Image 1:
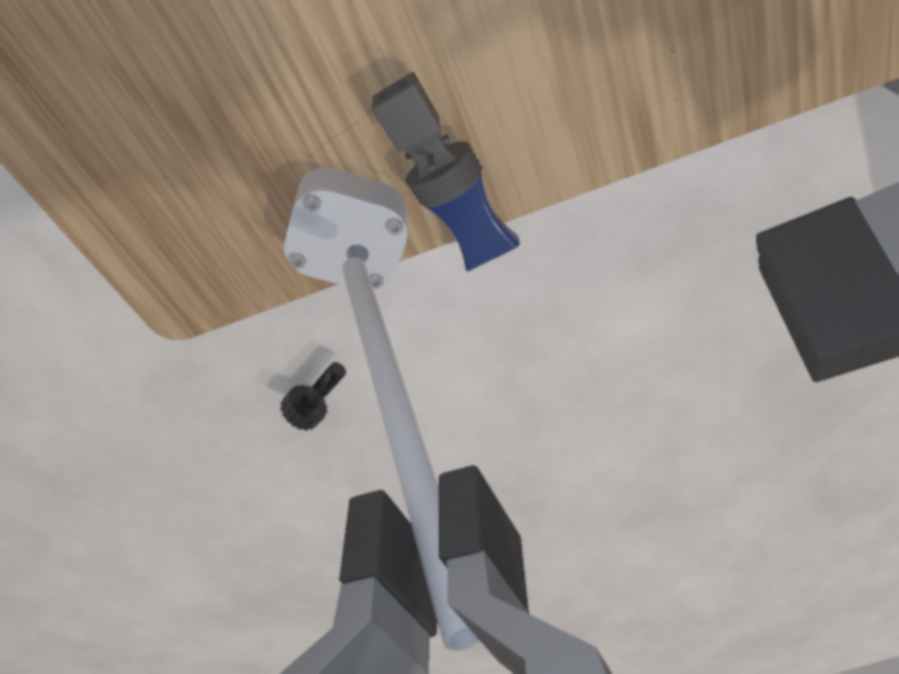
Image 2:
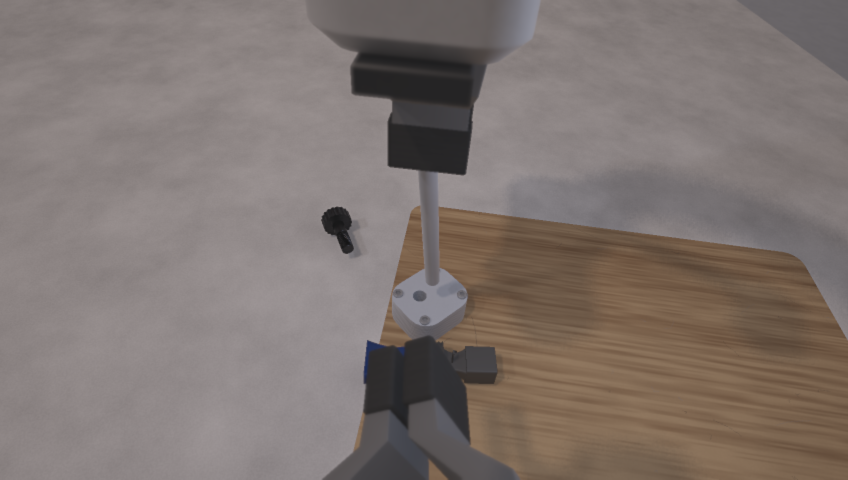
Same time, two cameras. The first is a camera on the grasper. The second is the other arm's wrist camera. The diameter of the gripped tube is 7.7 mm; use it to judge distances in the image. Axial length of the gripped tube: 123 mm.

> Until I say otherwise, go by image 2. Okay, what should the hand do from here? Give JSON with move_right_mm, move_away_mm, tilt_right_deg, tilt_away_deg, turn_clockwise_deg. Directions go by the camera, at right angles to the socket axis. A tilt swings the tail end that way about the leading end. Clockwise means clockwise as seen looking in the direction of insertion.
{"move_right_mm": -6.2, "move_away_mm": 3.5, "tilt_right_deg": 4, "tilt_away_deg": 11, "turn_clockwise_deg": 0}
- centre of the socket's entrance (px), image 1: [357, 254]
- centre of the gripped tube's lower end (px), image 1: [353, 268]
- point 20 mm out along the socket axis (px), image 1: [354, 287]
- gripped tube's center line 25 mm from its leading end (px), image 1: [367, 313]
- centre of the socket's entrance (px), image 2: [419, 295]
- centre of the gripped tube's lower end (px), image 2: [432, 279]
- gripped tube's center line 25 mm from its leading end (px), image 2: [431, 255]
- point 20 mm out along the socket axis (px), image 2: [421, 272]
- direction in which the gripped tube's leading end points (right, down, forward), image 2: [0.03, 0.55, 0.83]
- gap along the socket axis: 19.3 mm
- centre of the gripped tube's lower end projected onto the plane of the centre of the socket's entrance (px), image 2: [430, 301]
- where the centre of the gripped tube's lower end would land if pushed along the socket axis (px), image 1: [356, 236]
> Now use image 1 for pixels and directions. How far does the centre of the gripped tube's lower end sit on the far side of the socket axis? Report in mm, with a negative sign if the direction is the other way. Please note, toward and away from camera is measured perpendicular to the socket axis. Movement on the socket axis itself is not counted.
-7.1
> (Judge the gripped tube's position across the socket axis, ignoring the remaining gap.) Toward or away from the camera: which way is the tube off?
Toward the camera
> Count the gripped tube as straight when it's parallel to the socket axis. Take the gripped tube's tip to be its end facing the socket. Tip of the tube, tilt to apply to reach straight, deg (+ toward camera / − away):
3°
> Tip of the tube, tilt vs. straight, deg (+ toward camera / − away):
-3°
